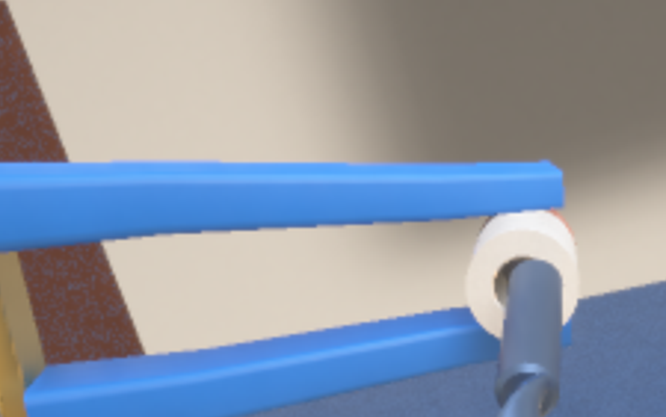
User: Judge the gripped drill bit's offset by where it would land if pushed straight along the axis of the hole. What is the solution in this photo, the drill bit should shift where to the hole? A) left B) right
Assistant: A

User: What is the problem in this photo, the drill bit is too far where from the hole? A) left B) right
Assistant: B

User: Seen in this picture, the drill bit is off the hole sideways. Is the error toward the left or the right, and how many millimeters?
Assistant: Toward the right, 2.7 mm

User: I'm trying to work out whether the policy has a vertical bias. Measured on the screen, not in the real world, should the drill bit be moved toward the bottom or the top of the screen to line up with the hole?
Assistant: Bottom

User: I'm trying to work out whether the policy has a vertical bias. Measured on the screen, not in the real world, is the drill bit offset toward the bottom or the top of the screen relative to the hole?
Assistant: Top

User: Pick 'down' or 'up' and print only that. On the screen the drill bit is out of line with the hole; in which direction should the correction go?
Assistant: down

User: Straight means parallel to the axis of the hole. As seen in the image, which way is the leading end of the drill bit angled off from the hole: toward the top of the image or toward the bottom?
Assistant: top

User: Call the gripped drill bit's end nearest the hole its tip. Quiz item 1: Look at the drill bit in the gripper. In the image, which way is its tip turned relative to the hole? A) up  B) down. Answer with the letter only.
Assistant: A
